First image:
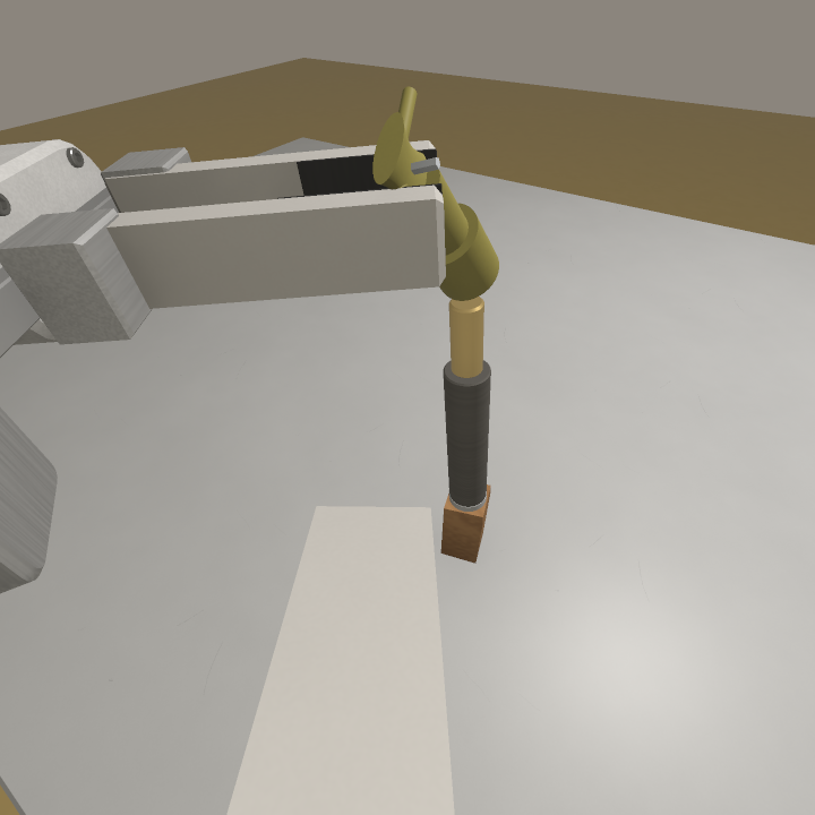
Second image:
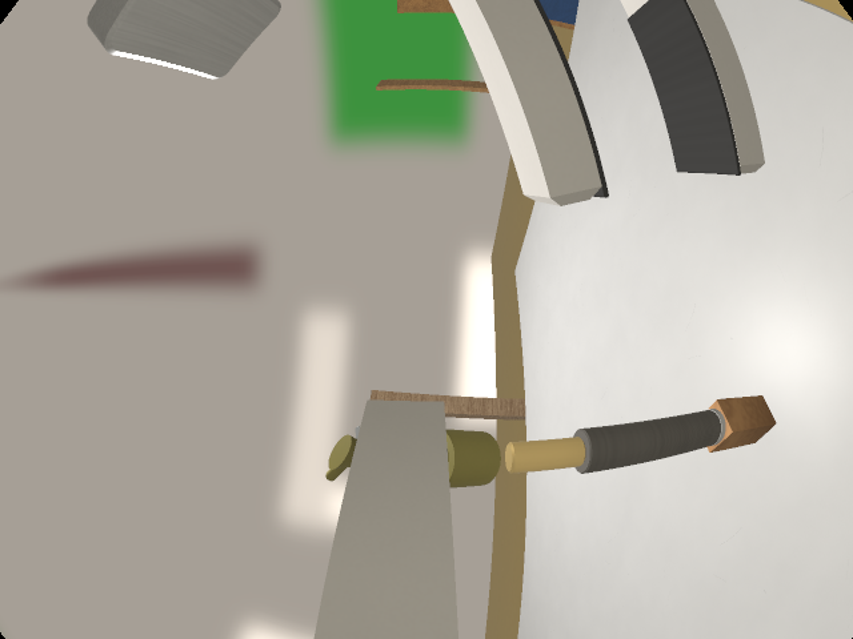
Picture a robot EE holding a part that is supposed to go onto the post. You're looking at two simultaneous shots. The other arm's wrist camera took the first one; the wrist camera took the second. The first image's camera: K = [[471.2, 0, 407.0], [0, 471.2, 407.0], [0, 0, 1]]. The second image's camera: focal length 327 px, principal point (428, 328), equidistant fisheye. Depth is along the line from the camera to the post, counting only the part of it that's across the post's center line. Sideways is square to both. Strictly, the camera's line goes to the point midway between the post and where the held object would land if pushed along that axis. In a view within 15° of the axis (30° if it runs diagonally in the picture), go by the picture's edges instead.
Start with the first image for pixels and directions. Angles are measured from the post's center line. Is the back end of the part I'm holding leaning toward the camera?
Yes.
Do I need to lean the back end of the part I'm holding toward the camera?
No.
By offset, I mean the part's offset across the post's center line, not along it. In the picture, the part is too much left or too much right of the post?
Too much right
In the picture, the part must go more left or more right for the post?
More left
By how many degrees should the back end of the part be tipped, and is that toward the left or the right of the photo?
19.4°, toward the right.
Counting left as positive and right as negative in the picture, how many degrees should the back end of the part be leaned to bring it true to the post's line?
-19.4°
